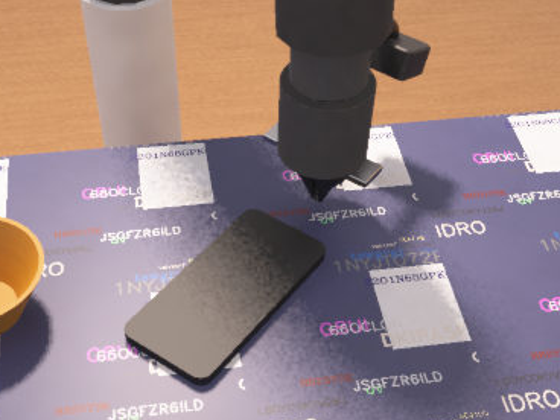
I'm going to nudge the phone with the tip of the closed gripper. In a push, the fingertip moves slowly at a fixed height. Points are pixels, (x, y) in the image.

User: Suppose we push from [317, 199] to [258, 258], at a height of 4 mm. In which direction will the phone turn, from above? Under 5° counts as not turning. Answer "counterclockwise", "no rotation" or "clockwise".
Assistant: no rotation
